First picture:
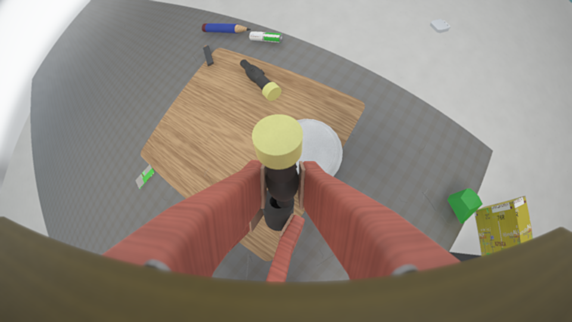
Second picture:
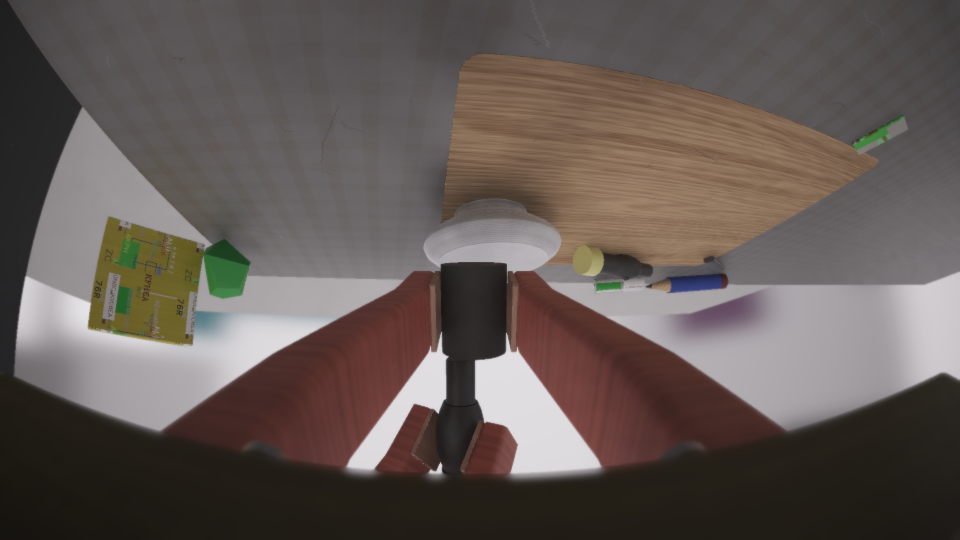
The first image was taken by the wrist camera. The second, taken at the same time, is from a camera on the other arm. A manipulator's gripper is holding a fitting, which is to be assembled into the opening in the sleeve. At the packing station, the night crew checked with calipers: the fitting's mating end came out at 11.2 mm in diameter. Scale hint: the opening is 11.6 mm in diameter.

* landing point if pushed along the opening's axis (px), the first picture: (284,203)
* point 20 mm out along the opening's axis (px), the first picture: (277,187)
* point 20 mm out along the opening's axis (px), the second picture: (474,399)
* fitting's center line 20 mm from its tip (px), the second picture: (460,408)
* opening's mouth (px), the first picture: (277,201)
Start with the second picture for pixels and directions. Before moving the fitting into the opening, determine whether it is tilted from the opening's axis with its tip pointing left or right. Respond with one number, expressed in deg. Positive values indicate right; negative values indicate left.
1
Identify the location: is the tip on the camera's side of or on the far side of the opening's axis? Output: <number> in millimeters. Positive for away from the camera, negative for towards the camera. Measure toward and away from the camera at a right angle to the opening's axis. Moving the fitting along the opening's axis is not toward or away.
1.1
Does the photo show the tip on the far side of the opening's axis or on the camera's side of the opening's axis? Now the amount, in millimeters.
1.1 mm to the far side
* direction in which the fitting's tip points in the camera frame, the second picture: [0.01, -1.00, 0.02]
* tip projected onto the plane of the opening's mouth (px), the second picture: (460,349)
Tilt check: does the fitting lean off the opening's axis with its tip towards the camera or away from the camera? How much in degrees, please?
6° away
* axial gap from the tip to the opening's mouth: 3.4 mm
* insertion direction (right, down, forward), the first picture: [0.01, 0.58, 0.81]
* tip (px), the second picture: (460,358)
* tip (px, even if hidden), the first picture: (284,200)
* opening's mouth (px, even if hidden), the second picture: (474,350)
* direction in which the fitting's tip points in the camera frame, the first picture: [0.05, 0.50, 0.86]
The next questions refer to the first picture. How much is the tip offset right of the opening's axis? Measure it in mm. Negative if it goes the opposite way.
4.9
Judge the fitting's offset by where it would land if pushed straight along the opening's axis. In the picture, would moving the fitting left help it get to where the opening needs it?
Yes
